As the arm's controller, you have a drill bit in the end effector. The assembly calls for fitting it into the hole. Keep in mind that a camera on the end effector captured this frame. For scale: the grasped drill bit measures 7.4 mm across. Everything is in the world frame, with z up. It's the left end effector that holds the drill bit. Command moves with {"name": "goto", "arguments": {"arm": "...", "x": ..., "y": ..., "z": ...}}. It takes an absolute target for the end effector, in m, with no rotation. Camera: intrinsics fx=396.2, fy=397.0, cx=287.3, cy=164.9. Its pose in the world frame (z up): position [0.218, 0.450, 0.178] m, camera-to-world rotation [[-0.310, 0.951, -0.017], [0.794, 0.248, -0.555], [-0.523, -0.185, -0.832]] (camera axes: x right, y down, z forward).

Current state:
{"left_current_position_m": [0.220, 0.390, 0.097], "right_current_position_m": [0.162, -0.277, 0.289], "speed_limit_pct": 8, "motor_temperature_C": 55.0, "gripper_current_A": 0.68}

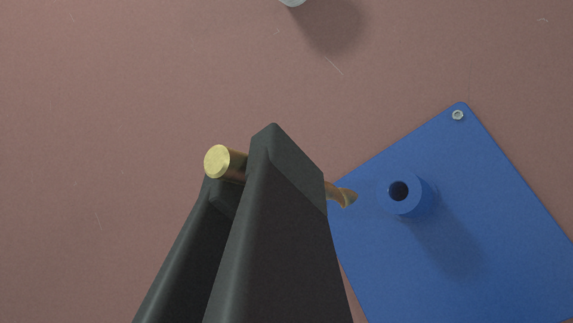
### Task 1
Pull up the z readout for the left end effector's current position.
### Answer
0.097

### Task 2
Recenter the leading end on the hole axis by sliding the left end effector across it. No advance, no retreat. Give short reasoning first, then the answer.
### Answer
Now at [0.220, 0.390, 0.097]
Move by [-0.009, 0.010, 0.000]
x: 0.220 - 0.009 = 0.211
y: 0.390 + 0.010 = 0.400
z: 0.097 + 0.000 = 0.097
So: {"name": "goto", "arguments": {"arm": "left", "x": 0.211, "y": 0.400, "z": 0.097}}

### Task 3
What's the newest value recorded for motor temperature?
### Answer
55.0 C
